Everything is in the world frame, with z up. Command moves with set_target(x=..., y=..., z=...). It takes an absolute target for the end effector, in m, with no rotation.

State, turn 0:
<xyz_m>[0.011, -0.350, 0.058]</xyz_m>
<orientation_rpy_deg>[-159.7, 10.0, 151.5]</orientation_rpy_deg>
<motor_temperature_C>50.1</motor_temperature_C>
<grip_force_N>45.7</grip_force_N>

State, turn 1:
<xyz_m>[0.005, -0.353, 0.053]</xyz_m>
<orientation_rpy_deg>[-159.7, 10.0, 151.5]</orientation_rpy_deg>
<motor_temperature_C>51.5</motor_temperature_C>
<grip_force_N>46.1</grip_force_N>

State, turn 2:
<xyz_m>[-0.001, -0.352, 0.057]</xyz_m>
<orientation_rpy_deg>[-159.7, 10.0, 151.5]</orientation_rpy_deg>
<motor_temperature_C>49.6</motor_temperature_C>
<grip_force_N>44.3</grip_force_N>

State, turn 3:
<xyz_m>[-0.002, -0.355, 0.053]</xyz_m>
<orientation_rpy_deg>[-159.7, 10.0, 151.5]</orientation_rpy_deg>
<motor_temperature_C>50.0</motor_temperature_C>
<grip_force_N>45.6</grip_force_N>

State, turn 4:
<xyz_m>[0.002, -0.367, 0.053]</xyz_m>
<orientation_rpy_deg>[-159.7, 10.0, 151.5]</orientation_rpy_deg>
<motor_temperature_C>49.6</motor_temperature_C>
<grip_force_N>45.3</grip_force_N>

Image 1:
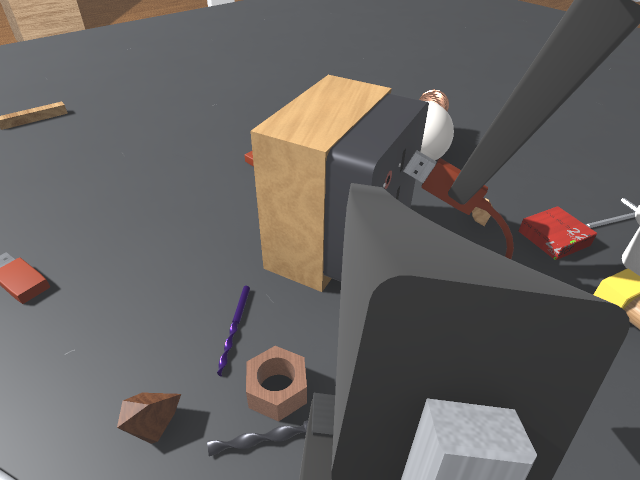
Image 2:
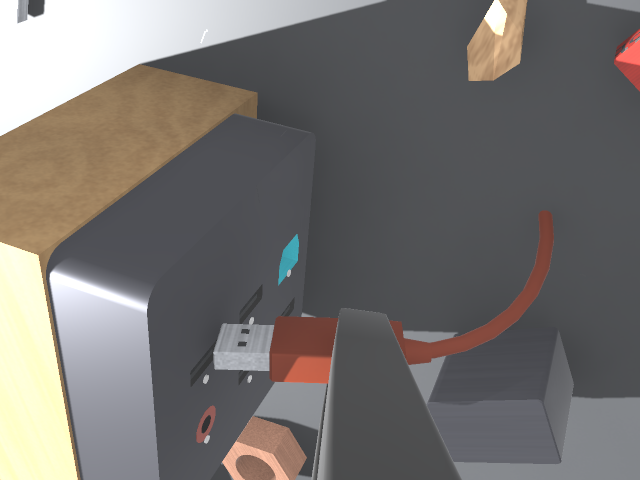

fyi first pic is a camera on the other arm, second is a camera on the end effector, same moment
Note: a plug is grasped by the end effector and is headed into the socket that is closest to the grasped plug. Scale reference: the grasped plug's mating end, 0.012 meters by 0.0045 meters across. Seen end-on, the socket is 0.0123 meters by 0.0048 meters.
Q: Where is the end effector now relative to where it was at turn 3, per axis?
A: [0.004, -0.012, 0.000]

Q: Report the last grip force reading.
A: 45.3 N
